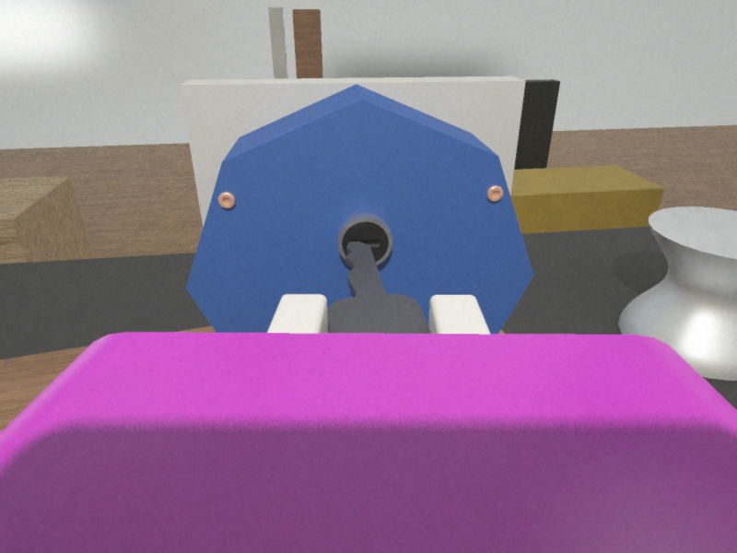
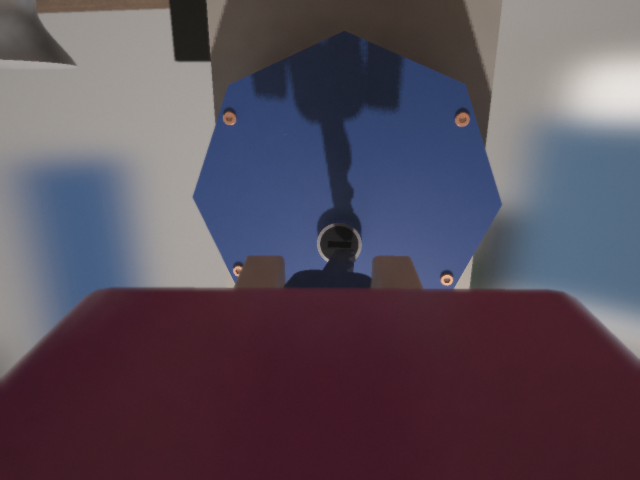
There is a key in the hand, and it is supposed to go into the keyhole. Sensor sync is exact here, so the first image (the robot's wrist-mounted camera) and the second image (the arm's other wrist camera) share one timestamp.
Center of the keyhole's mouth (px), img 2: [339, 244]
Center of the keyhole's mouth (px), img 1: [365, 243]
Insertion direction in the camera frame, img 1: [-0.07, -0.46, 0.89]
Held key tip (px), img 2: [348, 251]
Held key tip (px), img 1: [353, 244]
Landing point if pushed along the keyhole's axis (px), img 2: [349, 248]
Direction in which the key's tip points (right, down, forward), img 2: [0.20, -0.22, 0.96]

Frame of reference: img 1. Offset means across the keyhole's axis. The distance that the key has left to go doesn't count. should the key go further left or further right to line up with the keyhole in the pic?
further right

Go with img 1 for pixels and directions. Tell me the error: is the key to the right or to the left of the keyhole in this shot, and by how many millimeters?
To the left, 4 millimeters
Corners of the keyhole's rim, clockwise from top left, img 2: [327, 241], [351, 241], [351, 248], [327, 247]

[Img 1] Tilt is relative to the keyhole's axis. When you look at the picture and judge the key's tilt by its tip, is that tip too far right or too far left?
The tip is too far left.

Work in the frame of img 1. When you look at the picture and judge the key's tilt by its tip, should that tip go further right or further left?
The tip should go further right.

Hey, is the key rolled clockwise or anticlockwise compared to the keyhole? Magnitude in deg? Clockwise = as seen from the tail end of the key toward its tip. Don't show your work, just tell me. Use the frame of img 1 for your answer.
0 degrees

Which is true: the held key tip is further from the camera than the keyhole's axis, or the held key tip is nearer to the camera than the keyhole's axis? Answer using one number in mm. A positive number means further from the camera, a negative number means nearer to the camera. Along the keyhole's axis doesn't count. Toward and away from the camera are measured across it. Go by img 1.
-2

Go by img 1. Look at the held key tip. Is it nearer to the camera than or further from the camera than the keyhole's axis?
Nearer

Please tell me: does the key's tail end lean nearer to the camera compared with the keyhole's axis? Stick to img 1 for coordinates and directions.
No
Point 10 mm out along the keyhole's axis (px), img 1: [367, 256]
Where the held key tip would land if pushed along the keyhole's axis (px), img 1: [353, 239]
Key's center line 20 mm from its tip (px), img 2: [340, 266]

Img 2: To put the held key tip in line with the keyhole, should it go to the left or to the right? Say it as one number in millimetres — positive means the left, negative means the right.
4

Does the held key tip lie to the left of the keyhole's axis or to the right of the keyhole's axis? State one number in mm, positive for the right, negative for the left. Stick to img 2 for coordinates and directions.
4
